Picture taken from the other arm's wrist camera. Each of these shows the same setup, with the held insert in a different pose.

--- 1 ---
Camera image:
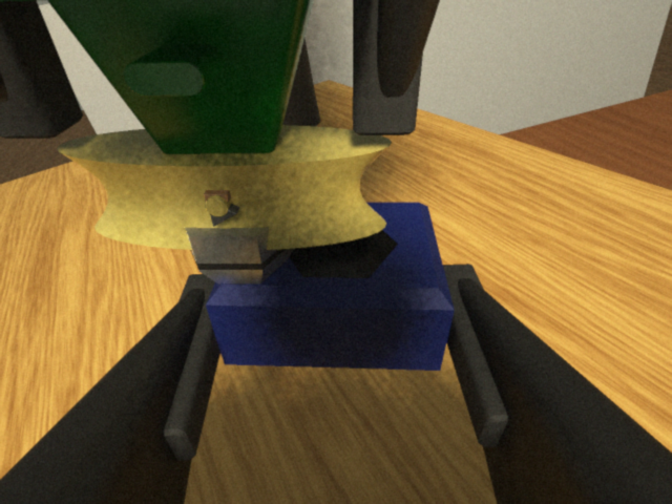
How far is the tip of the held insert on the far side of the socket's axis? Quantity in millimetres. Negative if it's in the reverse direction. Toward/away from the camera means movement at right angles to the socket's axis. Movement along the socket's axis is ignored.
-2.0

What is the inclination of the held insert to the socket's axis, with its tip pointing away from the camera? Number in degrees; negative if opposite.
0

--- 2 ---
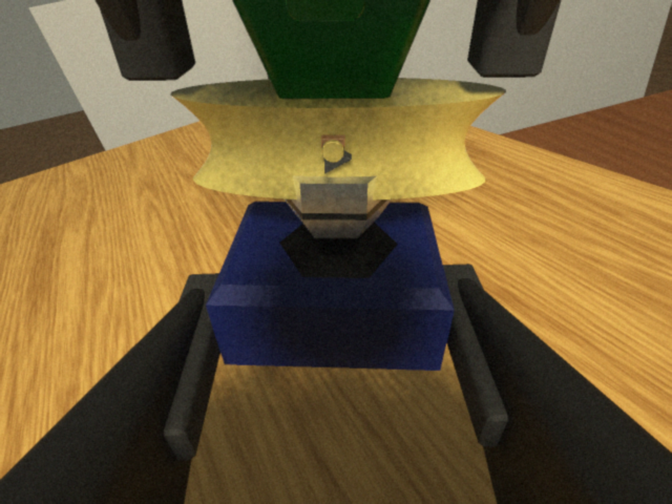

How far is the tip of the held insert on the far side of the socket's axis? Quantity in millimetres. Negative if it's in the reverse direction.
0.0

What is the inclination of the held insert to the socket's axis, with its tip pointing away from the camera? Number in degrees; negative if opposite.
0

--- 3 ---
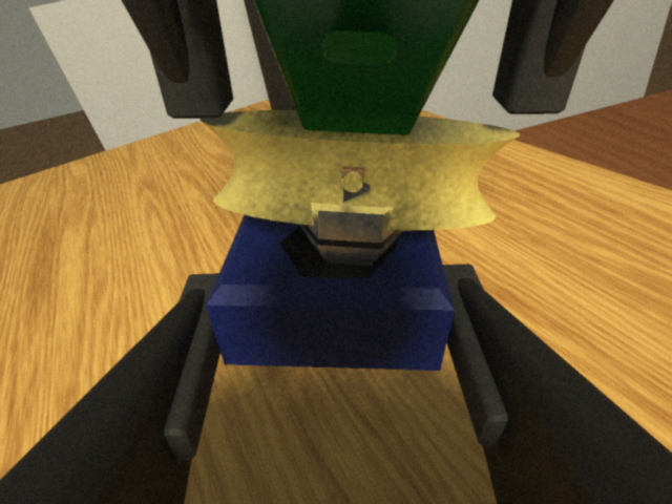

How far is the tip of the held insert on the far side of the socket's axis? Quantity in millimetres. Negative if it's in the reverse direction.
-1.2

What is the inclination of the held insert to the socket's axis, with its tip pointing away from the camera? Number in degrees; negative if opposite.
-3

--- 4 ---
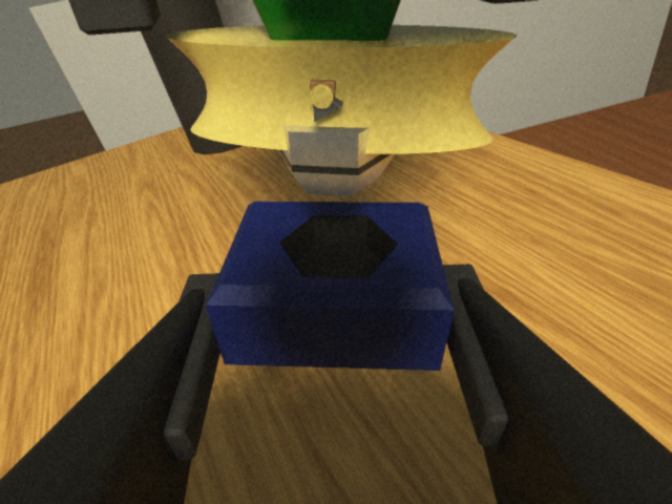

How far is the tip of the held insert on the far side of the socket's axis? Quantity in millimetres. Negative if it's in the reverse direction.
+1.7

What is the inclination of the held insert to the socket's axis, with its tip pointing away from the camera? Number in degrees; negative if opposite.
+1

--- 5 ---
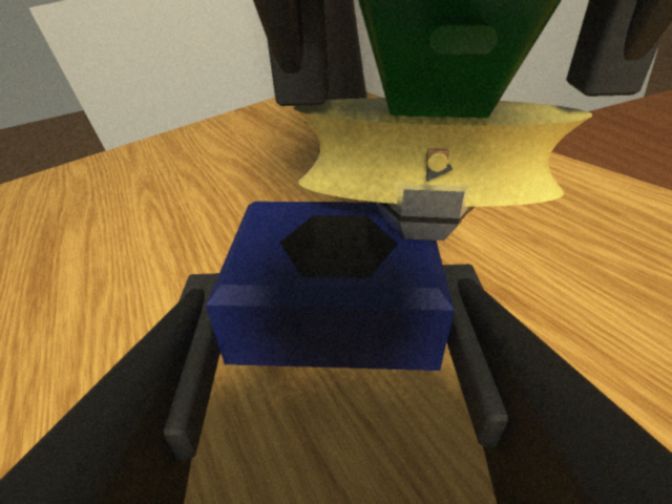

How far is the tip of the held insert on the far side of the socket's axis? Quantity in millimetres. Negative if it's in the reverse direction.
+6.9

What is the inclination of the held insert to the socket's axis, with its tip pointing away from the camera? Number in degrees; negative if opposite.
-2

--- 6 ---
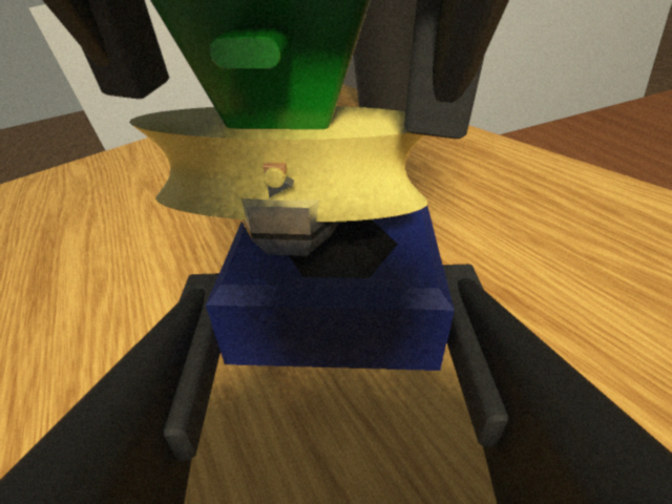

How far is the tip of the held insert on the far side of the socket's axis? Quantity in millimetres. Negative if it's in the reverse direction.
+1.9

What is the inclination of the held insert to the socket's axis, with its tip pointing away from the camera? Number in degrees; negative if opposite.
0

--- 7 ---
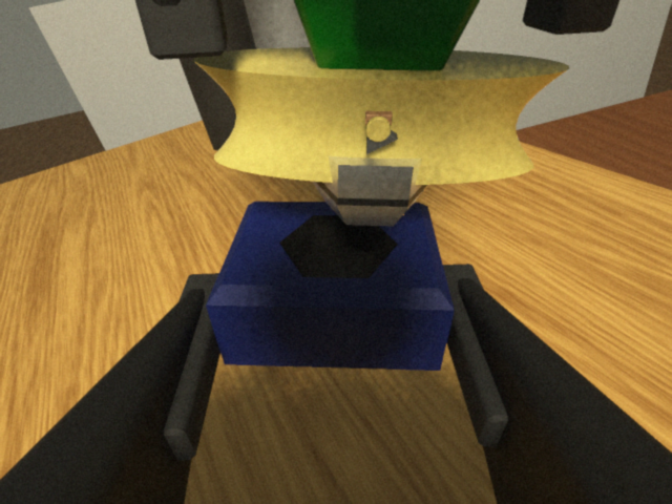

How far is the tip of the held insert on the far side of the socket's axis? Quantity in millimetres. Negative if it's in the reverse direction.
-2.5

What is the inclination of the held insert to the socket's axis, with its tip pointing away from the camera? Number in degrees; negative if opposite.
+2

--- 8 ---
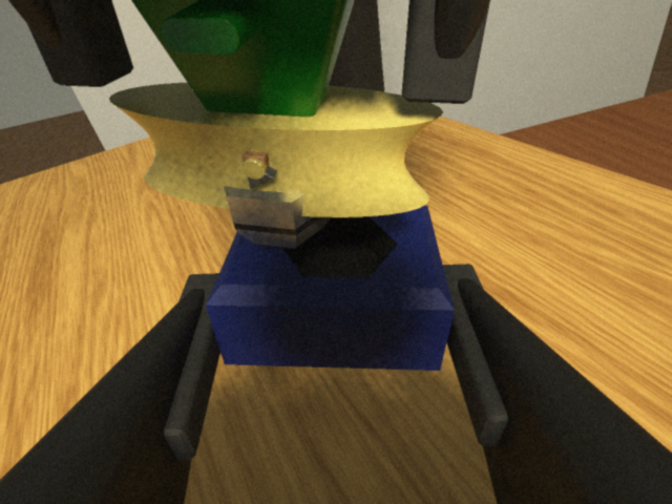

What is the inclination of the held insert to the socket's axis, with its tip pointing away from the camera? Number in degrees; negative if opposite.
+6
